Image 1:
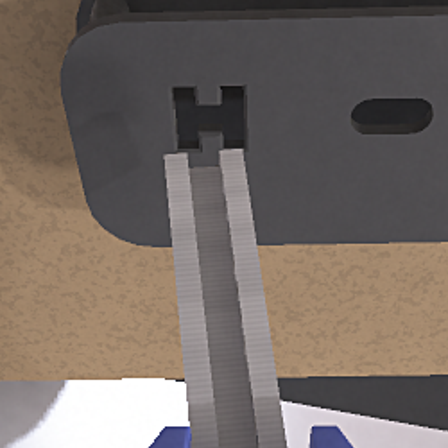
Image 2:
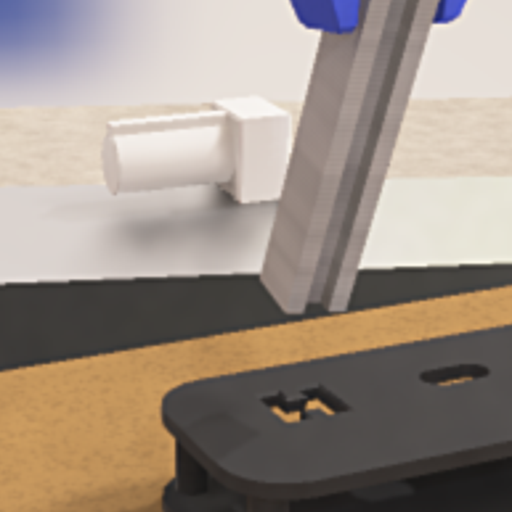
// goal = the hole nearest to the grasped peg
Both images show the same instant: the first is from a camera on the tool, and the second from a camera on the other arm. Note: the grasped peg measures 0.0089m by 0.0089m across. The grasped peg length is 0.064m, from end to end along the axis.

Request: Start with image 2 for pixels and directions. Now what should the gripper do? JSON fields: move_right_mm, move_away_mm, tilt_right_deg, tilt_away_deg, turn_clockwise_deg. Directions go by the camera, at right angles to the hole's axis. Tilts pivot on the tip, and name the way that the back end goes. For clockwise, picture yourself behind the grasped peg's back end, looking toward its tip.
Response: {"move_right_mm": 0.9, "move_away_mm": -1.7, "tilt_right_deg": -12, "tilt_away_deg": 8, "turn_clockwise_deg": -1}
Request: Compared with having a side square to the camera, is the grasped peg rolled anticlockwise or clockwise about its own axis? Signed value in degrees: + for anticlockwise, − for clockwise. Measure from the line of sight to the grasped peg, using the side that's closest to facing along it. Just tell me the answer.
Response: 32
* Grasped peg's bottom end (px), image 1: (204, 175)
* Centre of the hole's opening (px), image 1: (209, 120)
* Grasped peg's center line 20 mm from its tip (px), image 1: (222, 320)
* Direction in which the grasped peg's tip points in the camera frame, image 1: [-0.12, -0.89, 0.44]
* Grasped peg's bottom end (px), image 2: (301, 297)
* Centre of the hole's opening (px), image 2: (303, 402)
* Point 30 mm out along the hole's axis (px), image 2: (312, 185)
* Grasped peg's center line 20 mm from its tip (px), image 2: (339, 158)
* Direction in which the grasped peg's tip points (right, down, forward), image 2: [-0.16, 0.75, 0.64]
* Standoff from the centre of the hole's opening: 14 mm
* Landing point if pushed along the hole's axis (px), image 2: (297, 397)
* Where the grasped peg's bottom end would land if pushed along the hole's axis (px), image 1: (208, 107)
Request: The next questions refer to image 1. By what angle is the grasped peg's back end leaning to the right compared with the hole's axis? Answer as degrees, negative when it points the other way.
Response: 8
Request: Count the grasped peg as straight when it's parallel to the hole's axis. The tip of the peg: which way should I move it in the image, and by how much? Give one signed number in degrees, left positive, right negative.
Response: -8°
